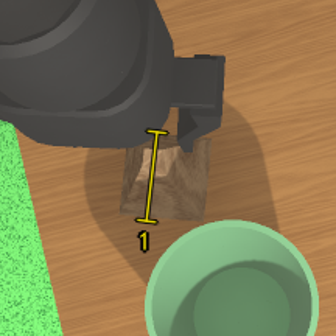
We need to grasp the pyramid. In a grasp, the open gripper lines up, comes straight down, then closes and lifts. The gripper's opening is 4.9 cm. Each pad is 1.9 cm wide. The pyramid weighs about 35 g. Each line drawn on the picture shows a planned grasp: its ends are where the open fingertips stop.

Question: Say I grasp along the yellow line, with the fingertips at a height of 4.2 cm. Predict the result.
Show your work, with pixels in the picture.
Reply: Open fingertips: [146, 221] and [157, 132]
Way in: clear.
The fingers overlap it by 1.9 cm from their tips.
Width at the pads: 2.1 cm
Once gripped, the pads press on it about 20° from head-on.
Weight: about 35 g
Center of mass: [161, 171], 0.2 cm horizontally from the middle of where it's gripped
The pads can hold that.
Answer: It's held firmly, and lifts cleanly.
